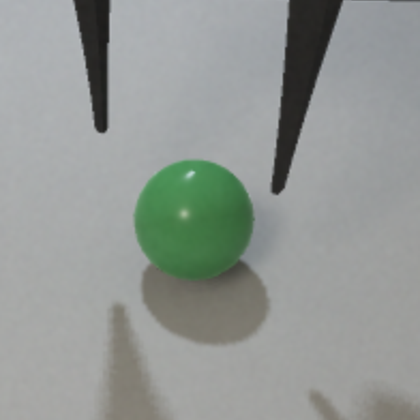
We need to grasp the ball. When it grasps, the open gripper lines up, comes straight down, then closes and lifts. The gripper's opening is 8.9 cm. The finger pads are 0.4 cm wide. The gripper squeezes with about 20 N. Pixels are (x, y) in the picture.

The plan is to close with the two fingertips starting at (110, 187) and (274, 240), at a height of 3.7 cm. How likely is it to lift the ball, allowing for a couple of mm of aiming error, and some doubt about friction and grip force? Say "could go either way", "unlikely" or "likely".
likely
